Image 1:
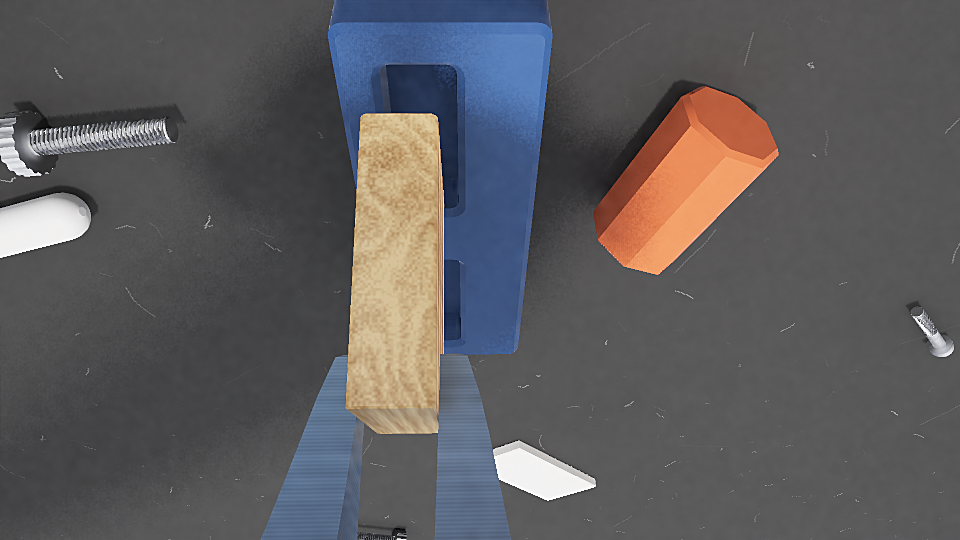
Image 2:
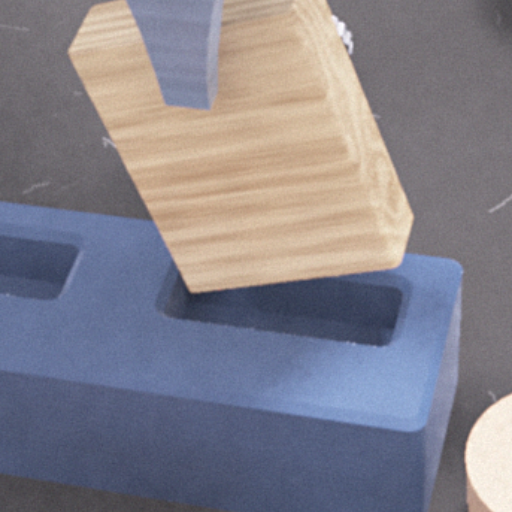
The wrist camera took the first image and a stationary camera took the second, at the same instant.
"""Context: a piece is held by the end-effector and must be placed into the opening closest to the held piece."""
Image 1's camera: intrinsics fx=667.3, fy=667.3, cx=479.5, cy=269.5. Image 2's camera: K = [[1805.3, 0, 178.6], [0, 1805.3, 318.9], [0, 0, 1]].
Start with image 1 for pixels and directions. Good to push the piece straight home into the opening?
No. Swing the piece's tail end 19° toward the camera, pivoting on its leading end. Shift the piece 2.7 mm right and 2.1 mm away from the camera. Then slide it straight in.
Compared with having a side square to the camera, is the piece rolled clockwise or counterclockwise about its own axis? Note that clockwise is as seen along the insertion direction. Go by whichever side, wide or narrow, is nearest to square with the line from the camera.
Counterclockwise
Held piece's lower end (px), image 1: (407, 165)
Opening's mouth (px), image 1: (423, 149)
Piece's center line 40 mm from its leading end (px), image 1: (402, 382)
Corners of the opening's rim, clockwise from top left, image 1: (378, 69), (456, 69), (458, 213), (396, 213)
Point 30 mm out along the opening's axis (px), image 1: (417, 272)
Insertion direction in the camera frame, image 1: [-0.02, -0.79, 0.62]
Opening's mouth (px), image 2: (283, 296)
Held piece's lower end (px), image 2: (300, 254)
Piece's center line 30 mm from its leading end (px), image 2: (229, 101)
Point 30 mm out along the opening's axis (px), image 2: (276, 146)
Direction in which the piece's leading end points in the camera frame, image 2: [0.38, 0.72, 0.58]
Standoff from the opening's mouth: 6.9 mm
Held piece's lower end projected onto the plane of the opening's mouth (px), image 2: (301, 287)
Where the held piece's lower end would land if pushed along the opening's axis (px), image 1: (409, 140)
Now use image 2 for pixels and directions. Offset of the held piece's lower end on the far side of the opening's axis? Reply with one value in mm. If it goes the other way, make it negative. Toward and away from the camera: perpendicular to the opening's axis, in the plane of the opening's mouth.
1.8
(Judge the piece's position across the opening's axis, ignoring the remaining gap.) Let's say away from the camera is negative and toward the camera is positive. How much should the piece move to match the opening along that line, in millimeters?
+1.8 mm
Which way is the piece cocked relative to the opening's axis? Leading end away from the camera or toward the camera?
Toward
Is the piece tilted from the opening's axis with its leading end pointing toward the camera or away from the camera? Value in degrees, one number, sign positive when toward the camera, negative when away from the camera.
5
